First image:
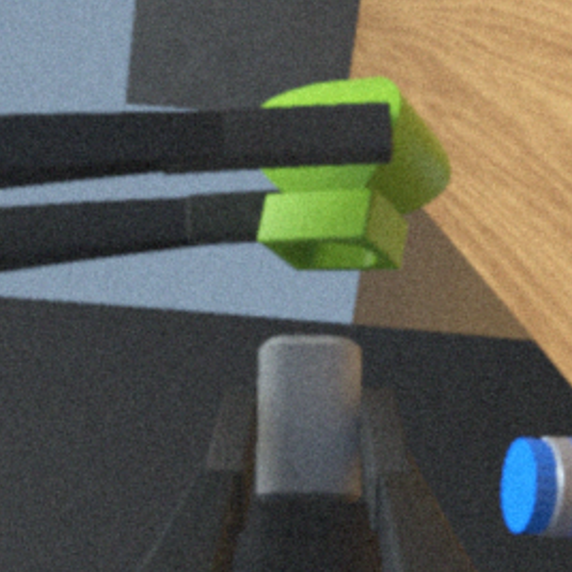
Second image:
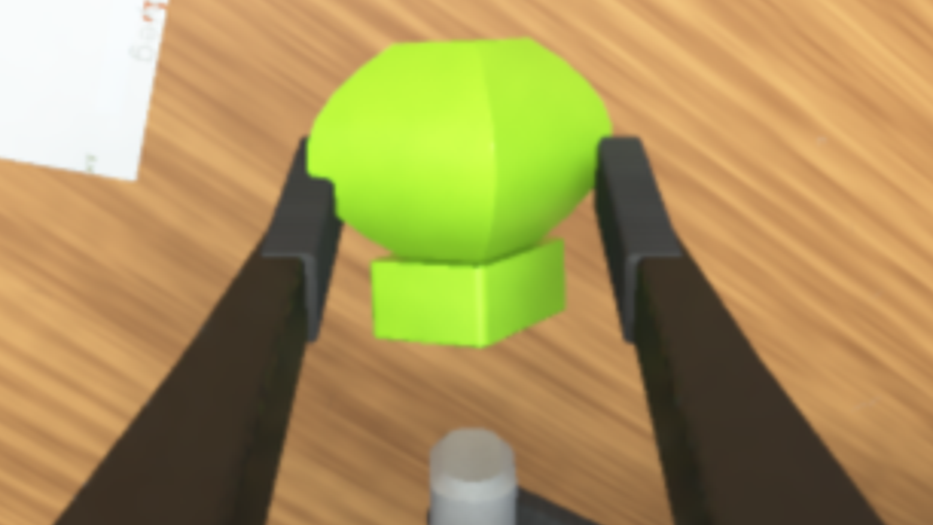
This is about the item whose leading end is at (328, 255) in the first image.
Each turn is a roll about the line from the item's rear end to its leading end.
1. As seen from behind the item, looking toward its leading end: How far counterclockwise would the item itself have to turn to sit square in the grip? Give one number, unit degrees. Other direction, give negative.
28
